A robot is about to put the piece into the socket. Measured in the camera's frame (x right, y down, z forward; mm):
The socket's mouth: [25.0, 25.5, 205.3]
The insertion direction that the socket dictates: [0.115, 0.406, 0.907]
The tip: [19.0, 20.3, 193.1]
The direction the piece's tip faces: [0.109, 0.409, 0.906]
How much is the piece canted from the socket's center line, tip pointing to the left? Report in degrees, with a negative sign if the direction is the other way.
0
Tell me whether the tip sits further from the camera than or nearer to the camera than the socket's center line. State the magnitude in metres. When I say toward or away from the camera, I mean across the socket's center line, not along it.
0.000 m
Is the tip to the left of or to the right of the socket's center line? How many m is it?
0.005 m left
